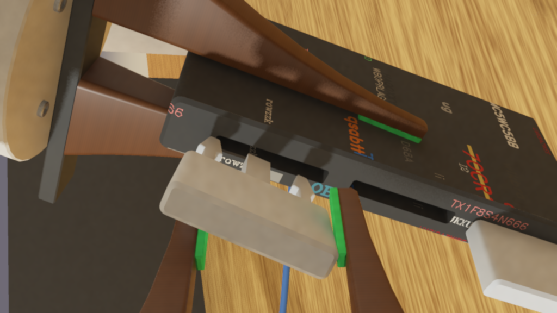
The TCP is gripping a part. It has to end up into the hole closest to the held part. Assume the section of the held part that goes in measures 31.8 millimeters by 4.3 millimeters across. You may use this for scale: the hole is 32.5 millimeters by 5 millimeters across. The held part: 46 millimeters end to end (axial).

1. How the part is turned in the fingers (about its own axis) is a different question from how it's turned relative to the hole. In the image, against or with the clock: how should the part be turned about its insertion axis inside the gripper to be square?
against the clock
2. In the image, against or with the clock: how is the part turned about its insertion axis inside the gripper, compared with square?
with the clock
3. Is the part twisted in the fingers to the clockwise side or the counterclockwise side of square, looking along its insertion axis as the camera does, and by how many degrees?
the clockwise side, 26 degrees
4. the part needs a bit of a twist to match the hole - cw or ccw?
ccw
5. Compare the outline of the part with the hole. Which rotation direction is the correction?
Counterclockwise
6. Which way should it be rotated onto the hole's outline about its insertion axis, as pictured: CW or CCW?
CCW
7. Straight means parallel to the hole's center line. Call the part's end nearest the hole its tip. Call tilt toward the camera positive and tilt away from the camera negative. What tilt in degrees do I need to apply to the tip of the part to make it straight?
+22°
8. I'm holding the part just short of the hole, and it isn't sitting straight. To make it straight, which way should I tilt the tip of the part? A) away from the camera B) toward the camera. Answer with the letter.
B
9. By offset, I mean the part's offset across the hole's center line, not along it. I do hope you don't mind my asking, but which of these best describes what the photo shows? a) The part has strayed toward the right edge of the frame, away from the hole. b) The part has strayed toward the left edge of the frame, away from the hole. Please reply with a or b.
b
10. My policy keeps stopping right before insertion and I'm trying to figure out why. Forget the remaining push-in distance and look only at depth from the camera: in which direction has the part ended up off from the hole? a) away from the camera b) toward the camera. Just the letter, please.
b
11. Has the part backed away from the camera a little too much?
No
